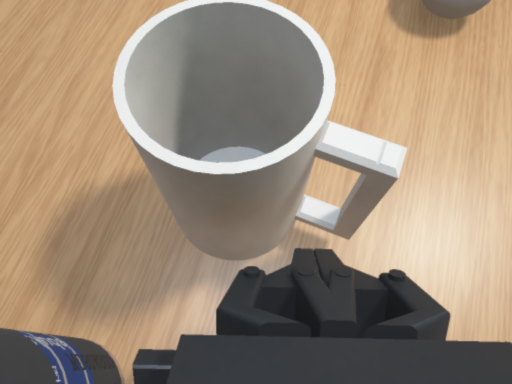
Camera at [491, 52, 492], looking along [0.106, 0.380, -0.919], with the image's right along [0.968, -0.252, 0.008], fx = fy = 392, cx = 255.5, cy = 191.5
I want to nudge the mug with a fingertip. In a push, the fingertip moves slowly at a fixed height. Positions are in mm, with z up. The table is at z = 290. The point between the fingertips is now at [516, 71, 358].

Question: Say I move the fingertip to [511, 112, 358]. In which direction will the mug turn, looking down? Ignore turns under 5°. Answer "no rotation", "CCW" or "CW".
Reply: no rotation

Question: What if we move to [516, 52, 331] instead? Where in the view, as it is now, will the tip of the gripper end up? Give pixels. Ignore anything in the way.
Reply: [316, 340]

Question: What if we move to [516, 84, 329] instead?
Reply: [291, 261]

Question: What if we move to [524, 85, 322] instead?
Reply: [306, 260]

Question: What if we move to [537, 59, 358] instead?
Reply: [380, 298]

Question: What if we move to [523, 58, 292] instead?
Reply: [314, 326]

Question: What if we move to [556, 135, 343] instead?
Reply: [346, 125]

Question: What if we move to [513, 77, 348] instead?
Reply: [292, 270]

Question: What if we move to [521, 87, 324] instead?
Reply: [299, 254]
